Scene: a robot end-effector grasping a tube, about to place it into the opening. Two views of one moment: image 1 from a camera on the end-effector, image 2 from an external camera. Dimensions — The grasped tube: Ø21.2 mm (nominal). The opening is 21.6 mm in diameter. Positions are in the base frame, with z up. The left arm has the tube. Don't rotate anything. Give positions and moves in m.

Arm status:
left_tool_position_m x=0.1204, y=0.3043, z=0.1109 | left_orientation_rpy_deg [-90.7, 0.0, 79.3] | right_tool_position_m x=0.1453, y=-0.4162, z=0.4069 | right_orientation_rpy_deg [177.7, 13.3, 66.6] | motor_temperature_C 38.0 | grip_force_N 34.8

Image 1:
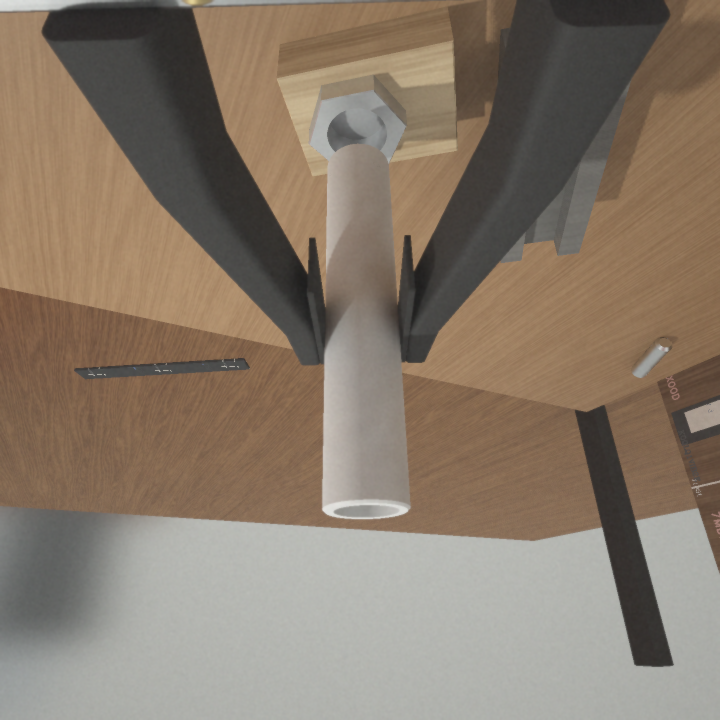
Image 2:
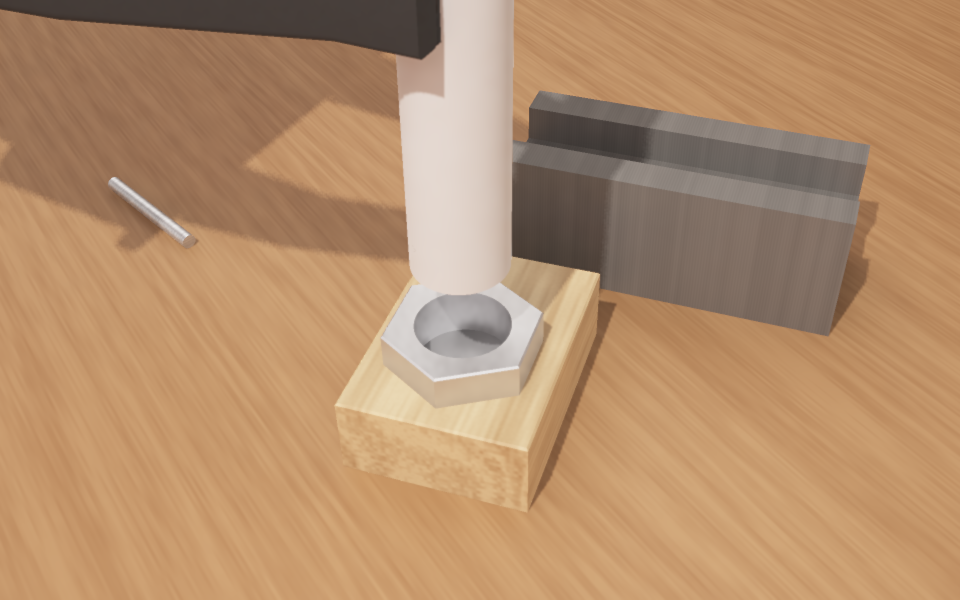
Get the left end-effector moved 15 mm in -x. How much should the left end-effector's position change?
x=-0.0150, y=0.0000, z=0.0000

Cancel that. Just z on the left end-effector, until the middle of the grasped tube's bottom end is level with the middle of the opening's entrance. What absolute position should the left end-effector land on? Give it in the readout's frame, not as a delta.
x=0.1204, y=0.3043, z=0.0935
